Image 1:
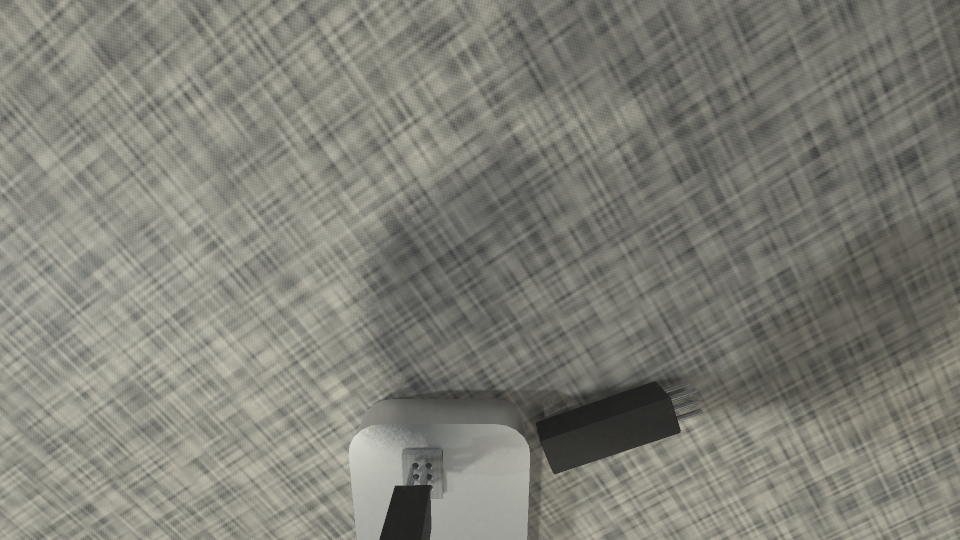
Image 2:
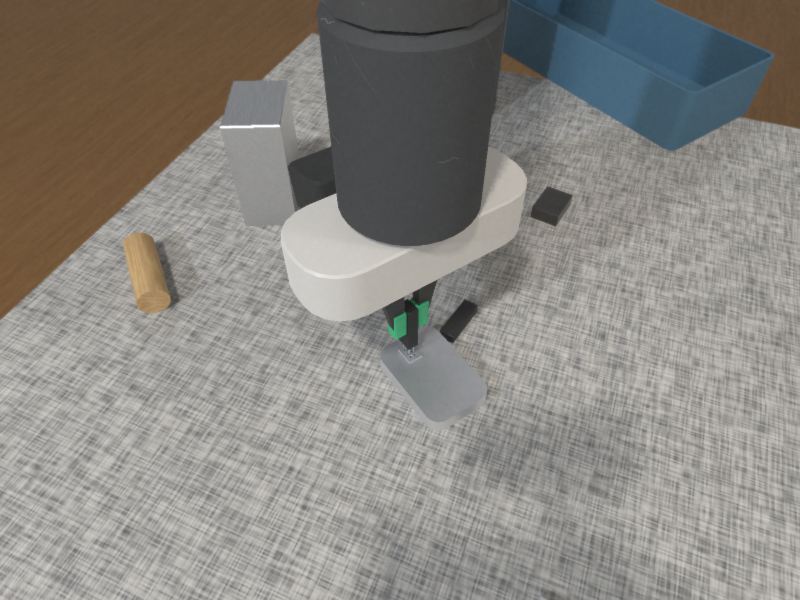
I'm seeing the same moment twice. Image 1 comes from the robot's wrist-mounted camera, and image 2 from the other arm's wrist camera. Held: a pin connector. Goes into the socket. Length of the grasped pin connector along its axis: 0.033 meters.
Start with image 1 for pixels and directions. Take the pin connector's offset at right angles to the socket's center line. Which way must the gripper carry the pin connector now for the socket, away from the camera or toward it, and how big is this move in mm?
Away from the camera, 0.8 mm.
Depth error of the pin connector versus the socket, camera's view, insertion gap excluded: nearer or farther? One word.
nearer
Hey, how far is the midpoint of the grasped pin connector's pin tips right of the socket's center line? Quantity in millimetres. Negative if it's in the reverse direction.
-0.6
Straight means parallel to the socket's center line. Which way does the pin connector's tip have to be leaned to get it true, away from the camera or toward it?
Toward
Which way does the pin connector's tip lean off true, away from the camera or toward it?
Away
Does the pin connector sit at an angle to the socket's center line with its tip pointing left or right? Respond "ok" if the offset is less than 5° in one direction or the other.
ok
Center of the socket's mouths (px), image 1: [422, 477]
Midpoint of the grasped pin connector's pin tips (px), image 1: [418, 481]
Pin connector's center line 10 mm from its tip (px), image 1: [409, 528]
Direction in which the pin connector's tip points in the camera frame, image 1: [-0.01, -0.18, 0.98]
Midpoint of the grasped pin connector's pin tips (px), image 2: [408, 349]
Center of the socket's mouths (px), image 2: [410, 352]
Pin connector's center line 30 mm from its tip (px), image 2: [408, 310]
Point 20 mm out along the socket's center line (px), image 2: [410, 328]
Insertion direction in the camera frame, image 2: [0.00, 0.65, 0.76]
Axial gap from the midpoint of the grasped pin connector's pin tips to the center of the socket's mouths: 1.9 mm
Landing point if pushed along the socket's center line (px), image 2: [408, 351]
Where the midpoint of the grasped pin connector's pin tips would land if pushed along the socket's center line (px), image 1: [420, 473]
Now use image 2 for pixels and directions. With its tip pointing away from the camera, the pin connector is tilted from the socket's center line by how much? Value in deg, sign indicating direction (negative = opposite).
-2
